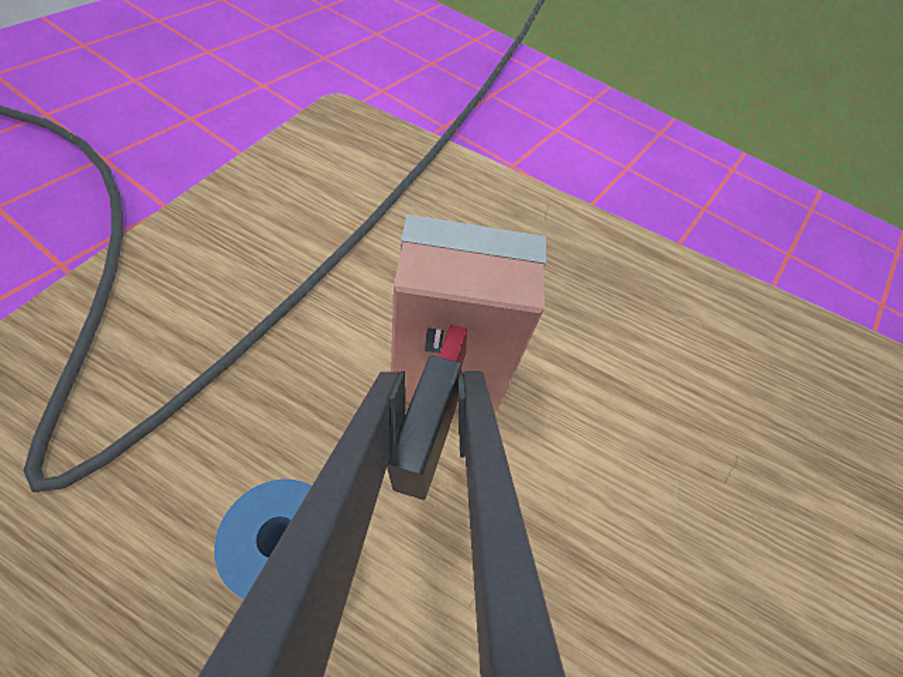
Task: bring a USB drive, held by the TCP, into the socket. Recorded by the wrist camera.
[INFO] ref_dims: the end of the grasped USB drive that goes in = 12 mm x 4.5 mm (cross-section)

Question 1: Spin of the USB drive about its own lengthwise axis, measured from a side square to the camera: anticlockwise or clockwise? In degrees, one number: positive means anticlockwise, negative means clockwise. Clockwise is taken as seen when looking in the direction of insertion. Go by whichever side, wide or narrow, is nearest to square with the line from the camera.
10.6
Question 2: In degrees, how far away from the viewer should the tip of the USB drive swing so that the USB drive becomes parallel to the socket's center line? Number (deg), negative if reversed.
-1.3
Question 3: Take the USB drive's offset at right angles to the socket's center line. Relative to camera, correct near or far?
Far
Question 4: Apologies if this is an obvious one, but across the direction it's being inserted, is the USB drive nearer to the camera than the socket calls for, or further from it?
nearer
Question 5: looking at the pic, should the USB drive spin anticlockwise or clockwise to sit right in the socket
clockwise
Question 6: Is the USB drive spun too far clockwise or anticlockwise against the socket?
anticlockwise
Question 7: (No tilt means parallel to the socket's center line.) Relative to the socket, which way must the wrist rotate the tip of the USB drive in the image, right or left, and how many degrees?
Left, 11.1 degrees
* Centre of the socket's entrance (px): (433, 341)
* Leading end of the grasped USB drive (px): (458, 339)
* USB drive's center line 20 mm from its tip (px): (435, 402)
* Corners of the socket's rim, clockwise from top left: (427, 327), (444, 330), (439, 353), (423, 351)
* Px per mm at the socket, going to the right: 3.5
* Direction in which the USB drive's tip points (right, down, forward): [0.29, -0.77, 0.57]
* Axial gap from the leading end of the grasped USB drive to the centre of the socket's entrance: 3 mm
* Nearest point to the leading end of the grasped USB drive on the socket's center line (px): (432, 351)
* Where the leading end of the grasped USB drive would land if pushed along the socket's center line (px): (459, 328)
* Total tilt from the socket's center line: 11.2 degrees
